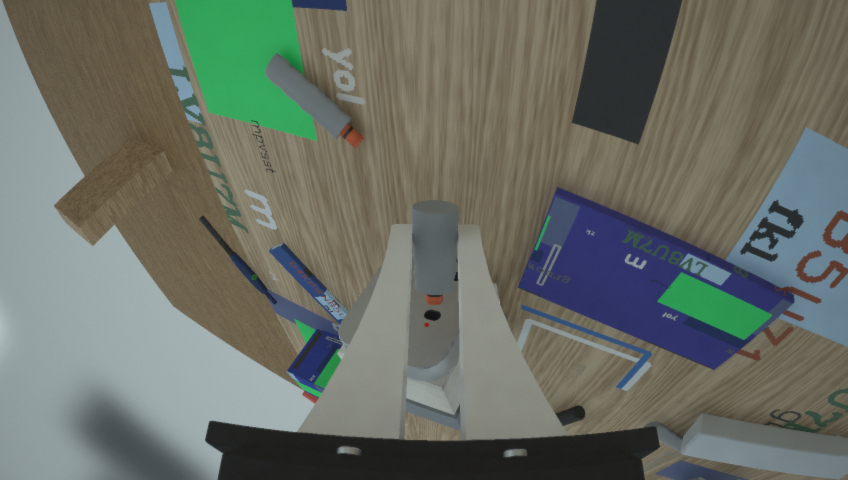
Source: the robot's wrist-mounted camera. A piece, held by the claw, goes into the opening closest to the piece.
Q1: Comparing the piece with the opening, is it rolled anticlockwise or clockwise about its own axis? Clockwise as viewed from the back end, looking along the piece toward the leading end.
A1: anticlockwise
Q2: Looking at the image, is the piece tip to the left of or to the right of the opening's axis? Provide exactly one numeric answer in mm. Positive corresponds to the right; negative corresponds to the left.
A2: 2.8
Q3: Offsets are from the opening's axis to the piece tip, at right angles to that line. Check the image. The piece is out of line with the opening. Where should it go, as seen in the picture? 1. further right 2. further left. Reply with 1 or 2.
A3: 2
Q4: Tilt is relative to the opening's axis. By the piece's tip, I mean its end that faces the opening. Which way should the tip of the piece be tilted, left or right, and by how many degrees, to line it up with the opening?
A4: Right, 11 degrees
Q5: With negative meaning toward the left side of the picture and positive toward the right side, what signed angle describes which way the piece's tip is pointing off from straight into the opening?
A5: -11°
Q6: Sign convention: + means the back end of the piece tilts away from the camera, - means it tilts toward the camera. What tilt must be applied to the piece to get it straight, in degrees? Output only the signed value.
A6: +10
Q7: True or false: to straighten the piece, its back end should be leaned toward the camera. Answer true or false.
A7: false
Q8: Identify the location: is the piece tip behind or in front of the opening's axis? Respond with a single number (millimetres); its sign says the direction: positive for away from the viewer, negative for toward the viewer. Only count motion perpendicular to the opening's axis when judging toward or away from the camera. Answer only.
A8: -3.7
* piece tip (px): (434, 300)
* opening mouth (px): (432, 315)
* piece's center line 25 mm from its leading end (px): (434, 260)
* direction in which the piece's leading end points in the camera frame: [0.01, 0.67, 0.75]
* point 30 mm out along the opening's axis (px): (413, 266)
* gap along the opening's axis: 12.0 mm
